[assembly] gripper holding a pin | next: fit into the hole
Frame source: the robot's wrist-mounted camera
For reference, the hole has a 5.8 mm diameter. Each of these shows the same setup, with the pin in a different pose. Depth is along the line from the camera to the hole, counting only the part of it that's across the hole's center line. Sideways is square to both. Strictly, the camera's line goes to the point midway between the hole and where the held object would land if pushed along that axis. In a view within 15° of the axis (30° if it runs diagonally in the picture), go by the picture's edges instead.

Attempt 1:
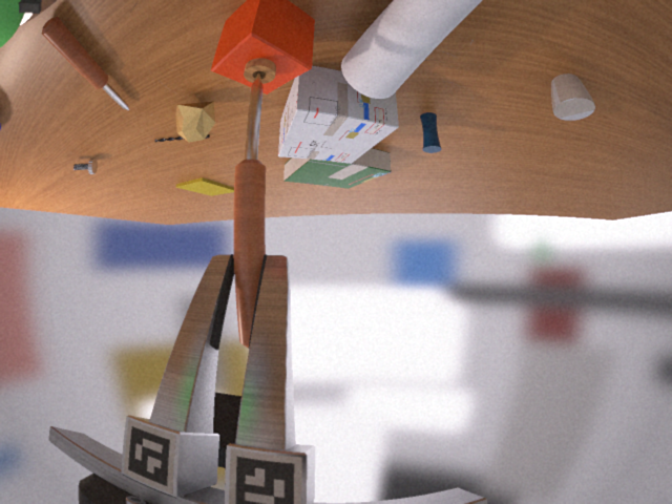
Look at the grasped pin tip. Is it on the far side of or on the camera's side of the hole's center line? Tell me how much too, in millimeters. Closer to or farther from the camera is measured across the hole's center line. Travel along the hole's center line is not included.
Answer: camera's side, 1.5 mm

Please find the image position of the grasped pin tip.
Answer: x=258, y=73

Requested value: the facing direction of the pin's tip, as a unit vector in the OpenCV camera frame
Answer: [-0.02, -1.00, -0.02]

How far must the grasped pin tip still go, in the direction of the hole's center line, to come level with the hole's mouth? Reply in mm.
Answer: 0.2 mm

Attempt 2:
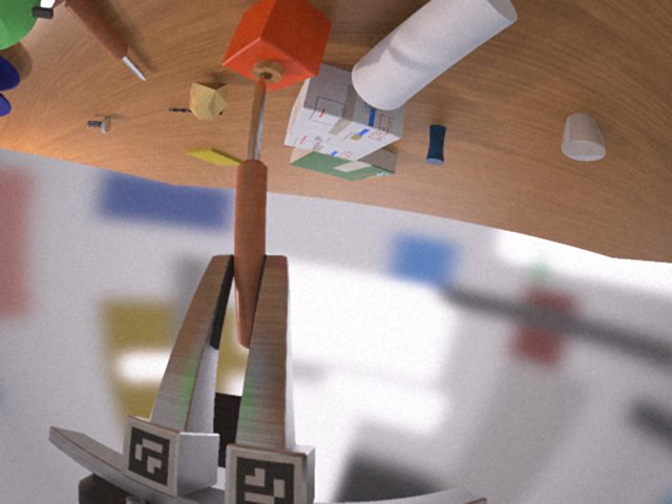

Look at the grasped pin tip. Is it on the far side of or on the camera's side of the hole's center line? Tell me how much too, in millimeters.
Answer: camera's side, 3.1 mm

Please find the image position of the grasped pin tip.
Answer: x=262, y=74

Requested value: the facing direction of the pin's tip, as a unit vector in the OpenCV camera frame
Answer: [0.00, -1.00, 0.00]

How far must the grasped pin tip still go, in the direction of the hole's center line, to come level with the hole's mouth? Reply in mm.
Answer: 1.7 mm

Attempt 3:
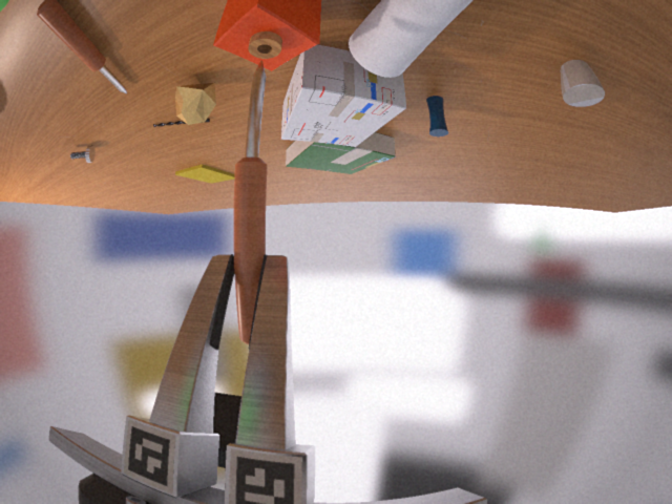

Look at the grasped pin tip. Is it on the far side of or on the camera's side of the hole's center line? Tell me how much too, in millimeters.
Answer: camera's side, 1.2 mm

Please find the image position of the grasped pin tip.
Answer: x=261, y=60

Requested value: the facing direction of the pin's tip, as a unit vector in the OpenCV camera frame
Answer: [0.03, -0.99, -0.13]

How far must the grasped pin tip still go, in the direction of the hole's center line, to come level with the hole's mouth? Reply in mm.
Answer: 7.2 mm

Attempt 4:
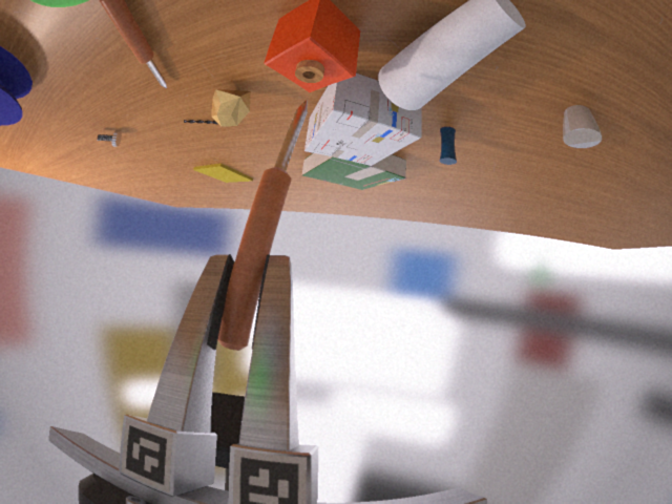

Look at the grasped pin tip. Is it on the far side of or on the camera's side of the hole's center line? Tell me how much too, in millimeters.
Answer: far side, 4.1 mm

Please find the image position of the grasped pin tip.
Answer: x=306, y=100

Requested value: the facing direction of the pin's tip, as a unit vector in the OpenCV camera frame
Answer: [0.21, -0.95, 0.24]

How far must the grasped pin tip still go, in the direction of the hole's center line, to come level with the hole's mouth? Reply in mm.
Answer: 11.6 mm

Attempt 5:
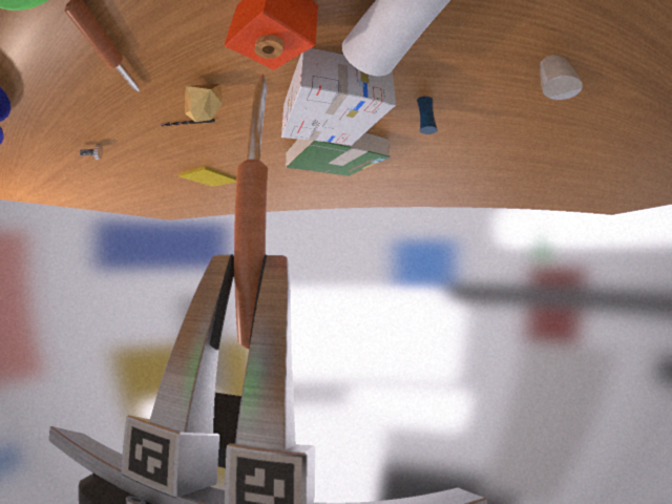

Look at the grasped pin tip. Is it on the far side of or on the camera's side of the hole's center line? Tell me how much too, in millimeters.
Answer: camera's side, 4.8 mm

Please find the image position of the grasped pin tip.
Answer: x=262, y=74

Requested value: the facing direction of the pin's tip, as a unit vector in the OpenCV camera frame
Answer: [0.00, -1.00, 0.00]

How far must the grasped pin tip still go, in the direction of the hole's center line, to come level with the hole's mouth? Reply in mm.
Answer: 19.0 mm

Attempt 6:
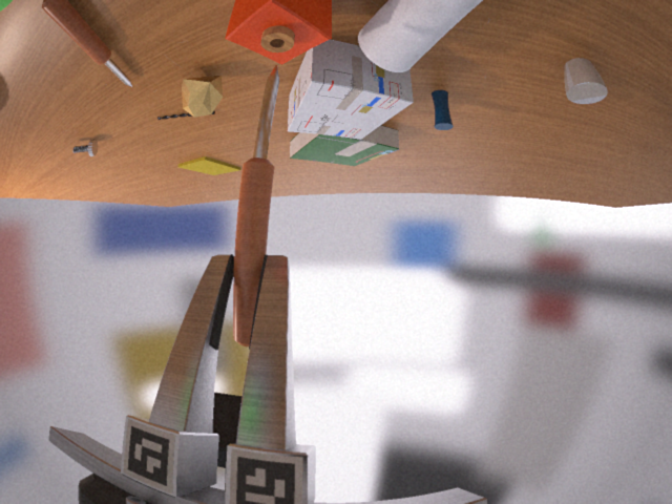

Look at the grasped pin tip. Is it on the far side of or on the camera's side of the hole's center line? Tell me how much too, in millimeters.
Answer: far side, 2.1 mm

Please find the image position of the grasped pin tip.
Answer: x=276, y=65

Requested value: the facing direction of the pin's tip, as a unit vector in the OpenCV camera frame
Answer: [0.09, -0.99, -0.08]

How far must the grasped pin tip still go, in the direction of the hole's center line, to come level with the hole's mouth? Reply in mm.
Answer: 9.9 mm

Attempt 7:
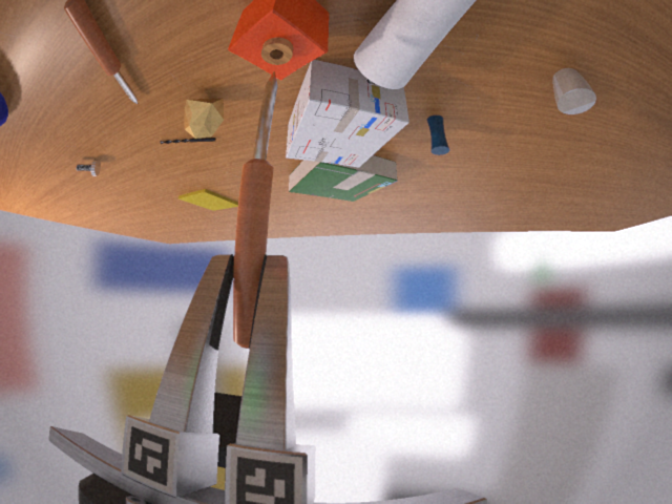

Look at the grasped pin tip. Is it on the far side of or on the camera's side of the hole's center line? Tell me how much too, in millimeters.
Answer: far side, 1.2 mm

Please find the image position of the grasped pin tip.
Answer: x=274, y=71

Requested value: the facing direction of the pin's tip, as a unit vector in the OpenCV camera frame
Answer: [0.07, -1.00, -0.02]

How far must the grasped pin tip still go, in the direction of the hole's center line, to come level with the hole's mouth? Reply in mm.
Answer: 9.5 mm

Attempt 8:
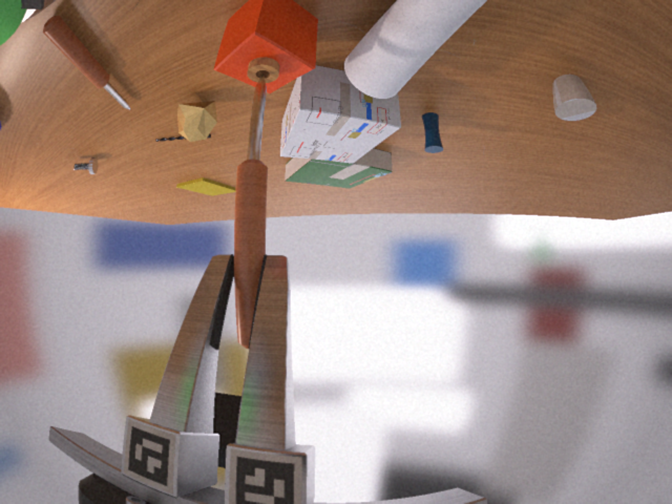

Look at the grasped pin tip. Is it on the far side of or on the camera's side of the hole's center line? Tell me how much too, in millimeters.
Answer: 0.0 mm

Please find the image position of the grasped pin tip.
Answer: x=262, y=74

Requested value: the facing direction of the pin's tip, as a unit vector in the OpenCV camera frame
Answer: [0.00, -1.00, 0.00]

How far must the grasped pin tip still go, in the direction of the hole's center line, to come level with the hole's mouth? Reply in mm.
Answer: 0.1 mm
